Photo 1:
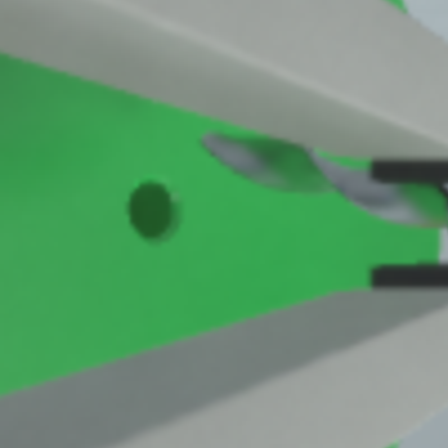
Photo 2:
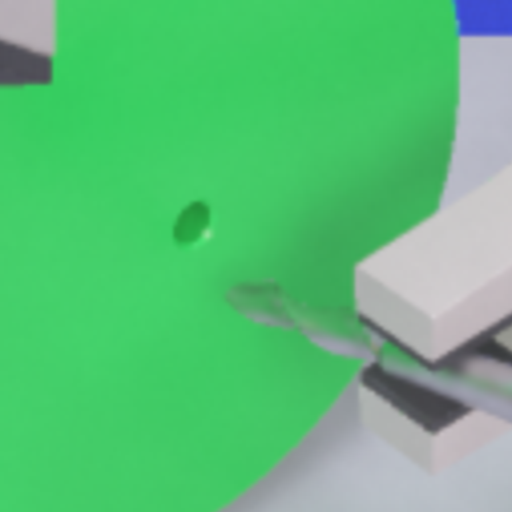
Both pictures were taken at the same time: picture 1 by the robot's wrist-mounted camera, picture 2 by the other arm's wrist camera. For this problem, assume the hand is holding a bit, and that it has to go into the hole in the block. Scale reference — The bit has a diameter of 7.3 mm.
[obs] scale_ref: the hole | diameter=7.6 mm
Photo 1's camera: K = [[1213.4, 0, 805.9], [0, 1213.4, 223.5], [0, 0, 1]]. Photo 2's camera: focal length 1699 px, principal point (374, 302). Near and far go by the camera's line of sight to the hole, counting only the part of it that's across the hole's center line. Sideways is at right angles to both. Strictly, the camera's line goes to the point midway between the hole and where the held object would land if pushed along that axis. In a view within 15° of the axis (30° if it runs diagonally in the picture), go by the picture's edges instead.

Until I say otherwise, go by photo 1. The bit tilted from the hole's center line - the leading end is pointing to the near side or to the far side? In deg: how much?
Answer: 2° to the far side

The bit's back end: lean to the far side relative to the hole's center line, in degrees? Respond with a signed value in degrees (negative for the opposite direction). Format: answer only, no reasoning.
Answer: -2

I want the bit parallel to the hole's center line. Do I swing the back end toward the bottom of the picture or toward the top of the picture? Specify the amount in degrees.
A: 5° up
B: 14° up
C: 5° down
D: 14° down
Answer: B

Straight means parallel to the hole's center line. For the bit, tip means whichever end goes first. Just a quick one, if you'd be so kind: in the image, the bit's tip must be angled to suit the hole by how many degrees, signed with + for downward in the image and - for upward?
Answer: +14°
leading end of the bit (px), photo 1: (220, 145)
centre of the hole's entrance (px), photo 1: (156, 209)
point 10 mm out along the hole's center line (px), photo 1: (220, 208)
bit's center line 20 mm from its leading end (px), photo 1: (351, 180)
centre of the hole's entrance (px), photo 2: (195, 225)
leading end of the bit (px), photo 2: (241, 292)
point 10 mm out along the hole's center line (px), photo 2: (235, 252)
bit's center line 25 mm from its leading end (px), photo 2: (345, 331)
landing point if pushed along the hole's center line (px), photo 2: (201, 264)
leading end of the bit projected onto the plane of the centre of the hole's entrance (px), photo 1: (153, 147)
